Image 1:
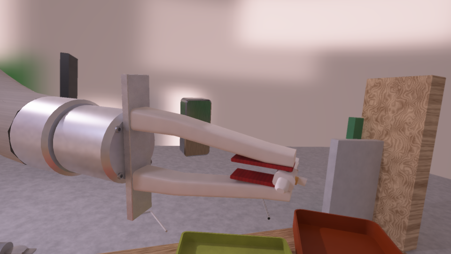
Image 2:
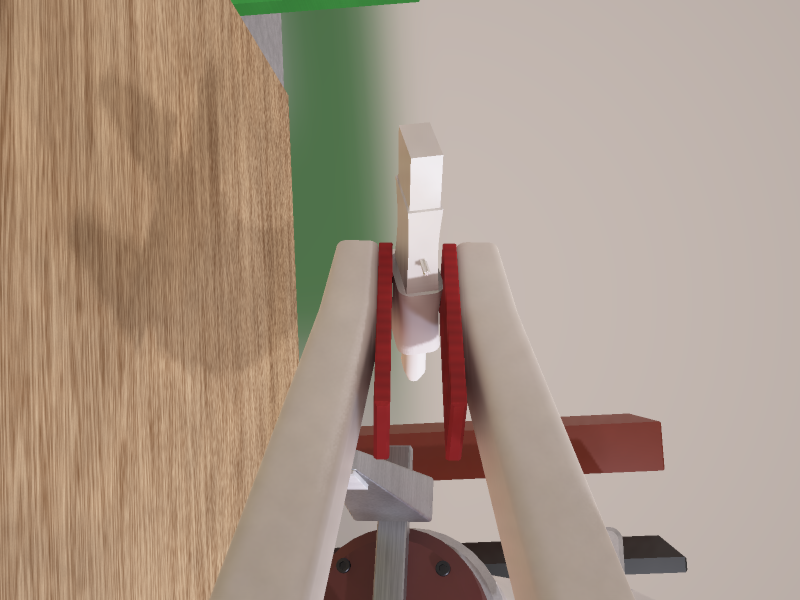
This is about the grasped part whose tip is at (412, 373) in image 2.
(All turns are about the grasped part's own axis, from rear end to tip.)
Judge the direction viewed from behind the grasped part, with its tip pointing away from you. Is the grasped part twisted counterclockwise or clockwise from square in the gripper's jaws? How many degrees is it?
12° counterclockwise
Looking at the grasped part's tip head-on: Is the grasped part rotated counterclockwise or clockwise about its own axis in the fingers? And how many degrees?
12° clockwise
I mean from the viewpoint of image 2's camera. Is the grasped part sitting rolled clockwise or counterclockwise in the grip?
Counterclockwise
